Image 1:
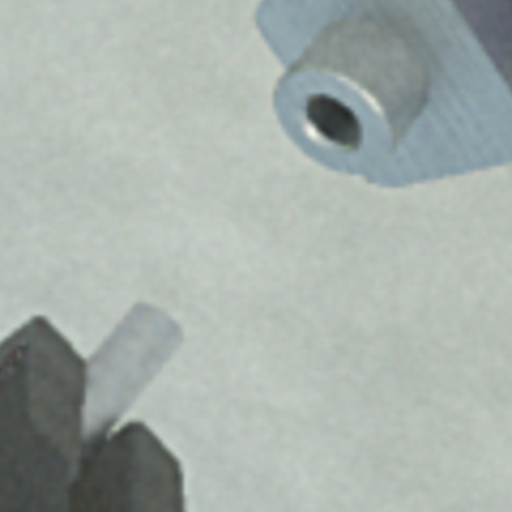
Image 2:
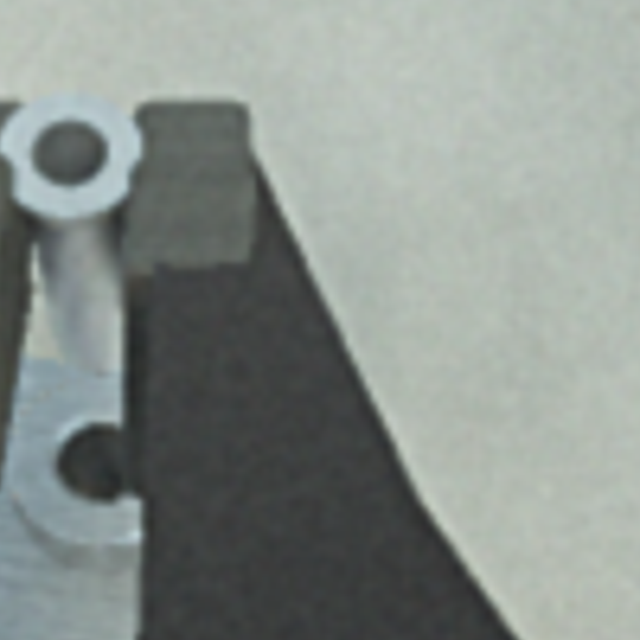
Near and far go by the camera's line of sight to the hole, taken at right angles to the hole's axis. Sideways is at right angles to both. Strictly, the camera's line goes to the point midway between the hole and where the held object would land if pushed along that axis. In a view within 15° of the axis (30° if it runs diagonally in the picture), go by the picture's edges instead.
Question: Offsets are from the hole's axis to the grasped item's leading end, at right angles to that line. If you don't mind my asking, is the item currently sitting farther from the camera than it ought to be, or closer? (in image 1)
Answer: closer
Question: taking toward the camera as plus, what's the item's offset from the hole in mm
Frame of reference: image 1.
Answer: +2.6 mm
